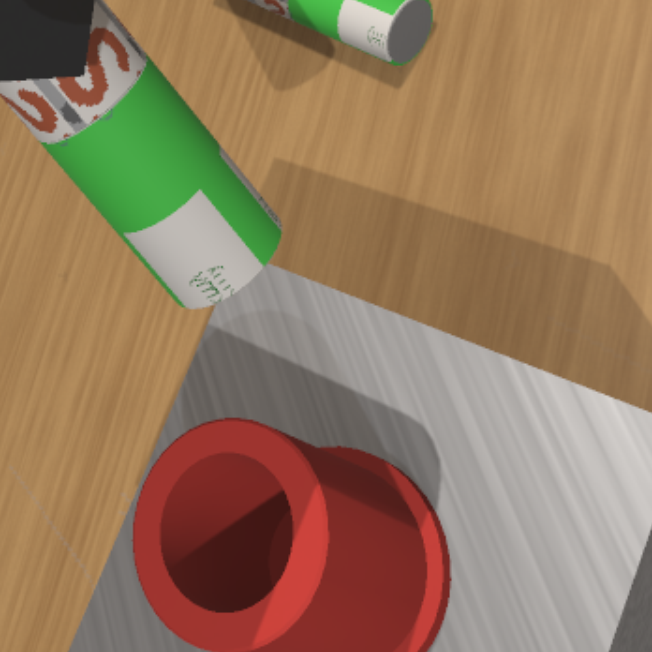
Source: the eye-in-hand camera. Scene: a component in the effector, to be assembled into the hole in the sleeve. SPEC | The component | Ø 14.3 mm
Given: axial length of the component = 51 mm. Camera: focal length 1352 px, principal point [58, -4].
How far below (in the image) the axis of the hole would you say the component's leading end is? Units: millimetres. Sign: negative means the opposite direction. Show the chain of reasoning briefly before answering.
Leading end at [228, 261], hole at [224, 530]
Gap along the axis ≈ 18.9 mm
Pushed straight in, it lands at [306, 307]
Its miss has a component of 237.0 px up in the image
Scale that way ≈ 8.92 px/mm
Offset = 237.0 / 8.92 = 26.6 mm
Answer: -26.6

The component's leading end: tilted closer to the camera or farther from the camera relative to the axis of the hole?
Closer

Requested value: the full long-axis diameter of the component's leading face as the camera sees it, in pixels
133

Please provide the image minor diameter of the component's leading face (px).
63

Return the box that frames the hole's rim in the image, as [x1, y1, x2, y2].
[160, 452, 293, 612]

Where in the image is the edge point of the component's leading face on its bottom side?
[185, 310]

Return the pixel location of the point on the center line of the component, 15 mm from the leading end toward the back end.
[145, 160]

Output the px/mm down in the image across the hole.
9.3

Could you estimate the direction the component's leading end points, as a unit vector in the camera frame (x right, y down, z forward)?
[0.61, 0.75, 0.25]

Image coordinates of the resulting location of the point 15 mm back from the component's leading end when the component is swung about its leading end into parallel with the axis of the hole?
[156, 217]

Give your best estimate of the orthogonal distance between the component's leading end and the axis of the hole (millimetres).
26.6
